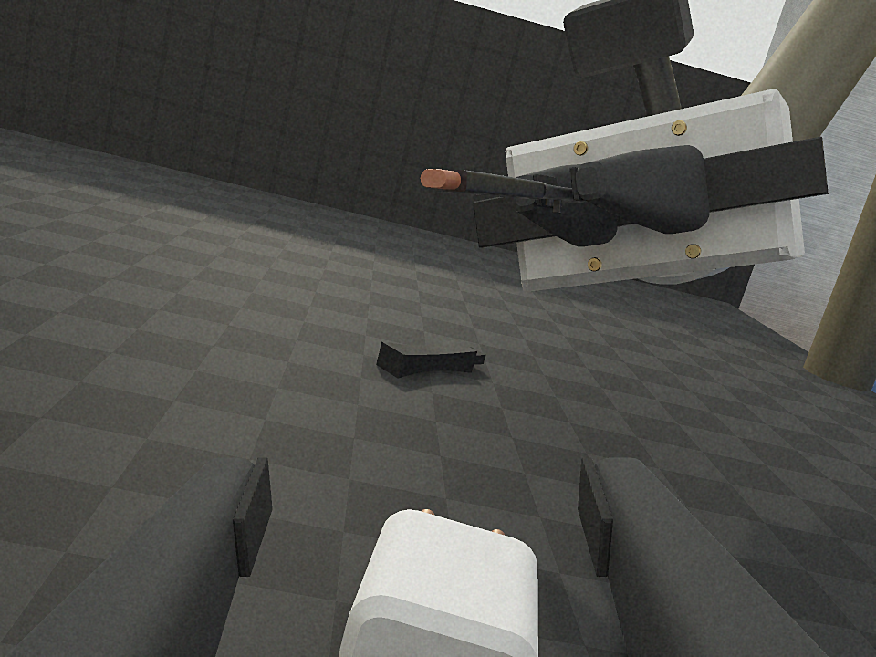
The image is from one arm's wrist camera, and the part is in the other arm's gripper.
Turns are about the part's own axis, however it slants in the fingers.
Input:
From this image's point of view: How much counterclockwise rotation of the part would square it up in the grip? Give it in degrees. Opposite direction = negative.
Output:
12
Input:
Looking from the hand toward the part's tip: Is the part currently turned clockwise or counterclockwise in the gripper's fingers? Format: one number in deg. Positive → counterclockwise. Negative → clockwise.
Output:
12
